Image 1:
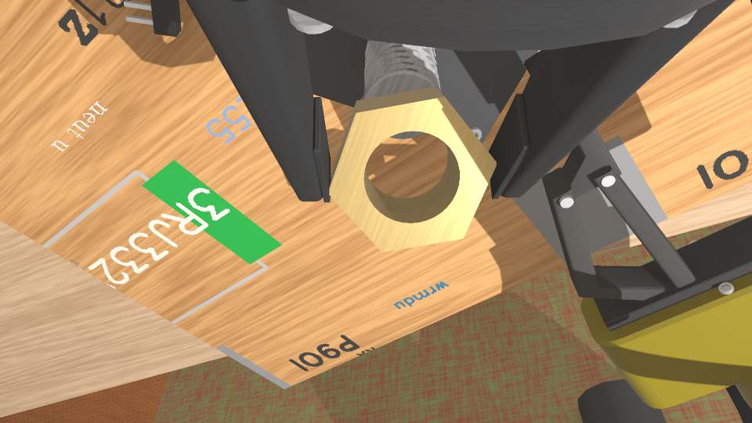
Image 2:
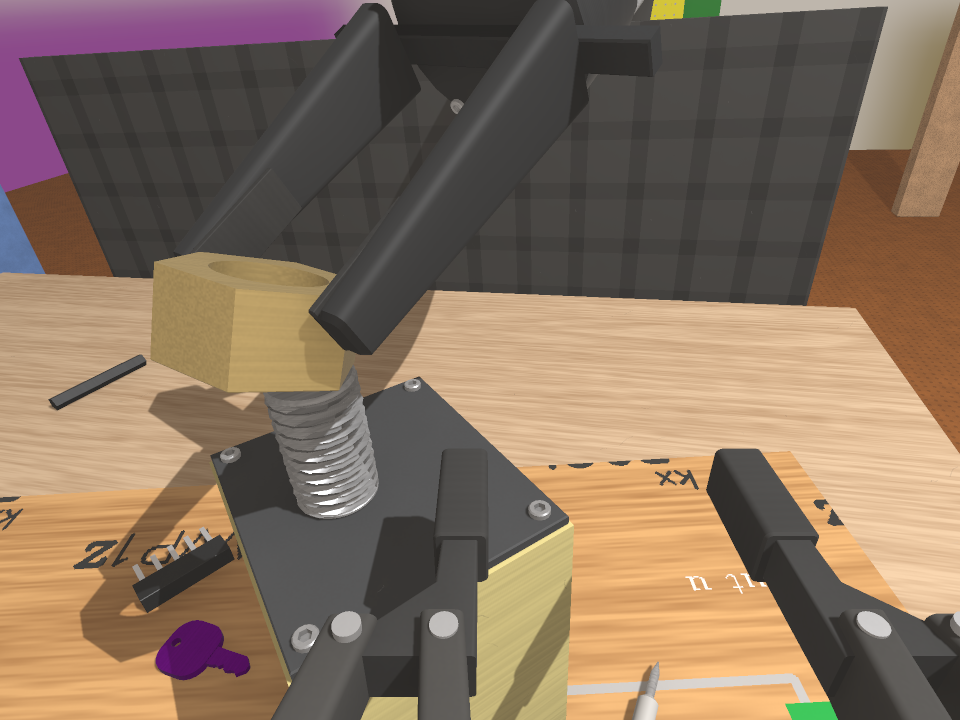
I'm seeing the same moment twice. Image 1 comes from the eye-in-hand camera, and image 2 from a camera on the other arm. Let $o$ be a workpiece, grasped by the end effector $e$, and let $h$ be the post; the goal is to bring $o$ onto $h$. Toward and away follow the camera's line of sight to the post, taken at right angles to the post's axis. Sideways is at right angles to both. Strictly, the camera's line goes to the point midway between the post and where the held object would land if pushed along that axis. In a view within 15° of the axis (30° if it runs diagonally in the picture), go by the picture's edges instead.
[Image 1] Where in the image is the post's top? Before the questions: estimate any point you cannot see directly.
[403, 107]
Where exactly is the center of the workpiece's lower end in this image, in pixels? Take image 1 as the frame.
[405, 158]
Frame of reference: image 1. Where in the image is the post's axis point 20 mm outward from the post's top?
[405, 147]
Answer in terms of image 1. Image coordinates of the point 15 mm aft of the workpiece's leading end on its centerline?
[410, 172]
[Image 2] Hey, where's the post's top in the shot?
[308, 375]
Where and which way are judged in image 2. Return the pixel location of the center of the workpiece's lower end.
[262, 361]
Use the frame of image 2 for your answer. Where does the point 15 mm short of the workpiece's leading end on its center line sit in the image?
[268, 297]
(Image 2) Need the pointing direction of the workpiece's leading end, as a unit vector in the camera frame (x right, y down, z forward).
[-0.20, 0.94, 0.27]
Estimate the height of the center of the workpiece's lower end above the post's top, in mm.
10
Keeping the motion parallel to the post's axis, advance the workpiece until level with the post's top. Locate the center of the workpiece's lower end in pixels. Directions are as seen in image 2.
[273, 398]
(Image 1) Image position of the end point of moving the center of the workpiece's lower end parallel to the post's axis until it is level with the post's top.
[404, 138]
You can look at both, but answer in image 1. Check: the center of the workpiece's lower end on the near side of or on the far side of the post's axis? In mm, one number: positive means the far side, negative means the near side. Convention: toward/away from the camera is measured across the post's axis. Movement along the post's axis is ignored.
11
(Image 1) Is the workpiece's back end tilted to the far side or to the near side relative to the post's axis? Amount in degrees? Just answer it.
21.6° to the near side
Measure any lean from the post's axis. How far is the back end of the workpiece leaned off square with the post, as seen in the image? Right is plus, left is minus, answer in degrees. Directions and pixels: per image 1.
3.7°
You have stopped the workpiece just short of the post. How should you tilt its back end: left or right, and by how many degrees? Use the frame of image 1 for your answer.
Left, 3.7°
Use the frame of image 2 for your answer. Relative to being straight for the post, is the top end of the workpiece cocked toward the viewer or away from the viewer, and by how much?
Away from the viewer, 9.3°
